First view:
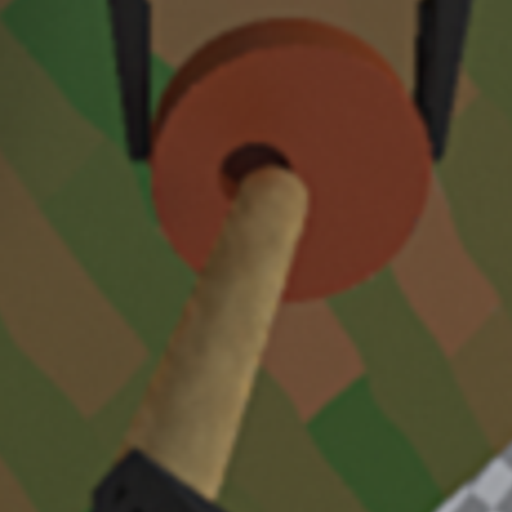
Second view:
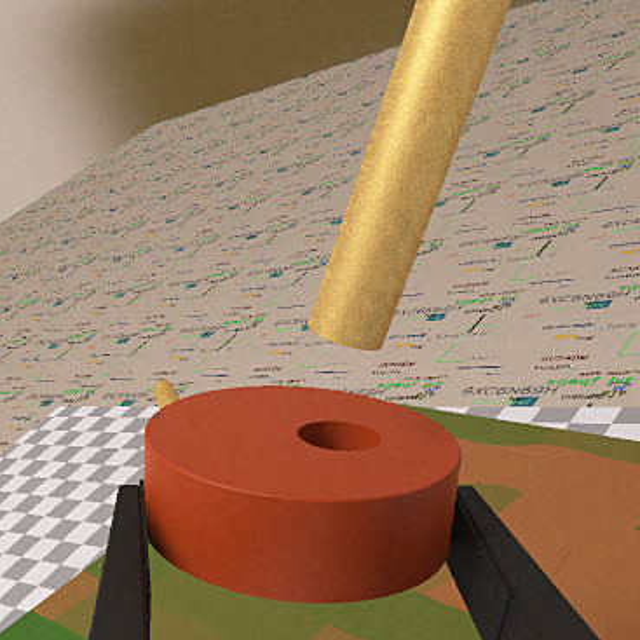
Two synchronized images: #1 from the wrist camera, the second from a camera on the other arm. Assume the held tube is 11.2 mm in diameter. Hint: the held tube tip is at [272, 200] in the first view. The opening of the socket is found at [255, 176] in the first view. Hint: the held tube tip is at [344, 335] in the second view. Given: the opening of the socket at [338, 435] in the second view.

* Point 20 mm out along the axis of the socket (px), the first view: [265, 226]
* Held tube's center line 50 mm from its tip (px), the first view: [221, 332]
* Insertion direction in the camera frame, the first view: [-0.01, -0.38, 0.92]
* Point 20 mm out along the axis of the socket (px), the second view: [350, 311]
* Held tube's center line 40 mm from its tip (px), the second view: [444, 54]
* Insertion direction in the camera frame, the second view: [0.01, 0.94, 0.35]
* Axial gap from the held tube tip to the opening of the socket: 17.3 mm
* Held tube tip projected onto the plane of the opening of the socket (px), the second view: [334, 443]
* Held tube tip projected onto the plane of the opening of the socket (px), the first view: [263, 158]
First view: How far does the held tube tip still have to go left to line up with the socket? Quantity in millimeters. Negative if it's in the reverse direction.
2.1
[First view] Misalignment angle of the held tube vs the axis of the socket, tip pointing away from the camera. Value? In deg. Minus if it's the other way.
7
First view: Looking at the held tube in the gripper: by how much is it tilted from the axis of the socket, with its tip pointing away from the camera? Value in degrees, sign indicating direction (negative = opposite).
7
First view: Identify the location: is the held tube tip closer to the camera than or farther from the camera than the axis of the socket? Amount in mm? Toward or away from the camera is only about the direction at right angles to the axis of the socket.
Closer, 3.0 mm
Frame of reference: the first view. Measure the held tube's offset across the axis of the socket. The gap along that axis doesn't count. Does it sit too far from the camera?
No.
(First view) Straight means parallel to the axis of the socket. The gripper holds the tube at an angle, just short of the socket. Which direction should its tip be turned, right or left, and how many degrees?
Left, 12 degrees
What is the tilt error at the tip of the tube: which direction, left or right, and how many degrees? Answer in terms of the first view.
Right, 12°
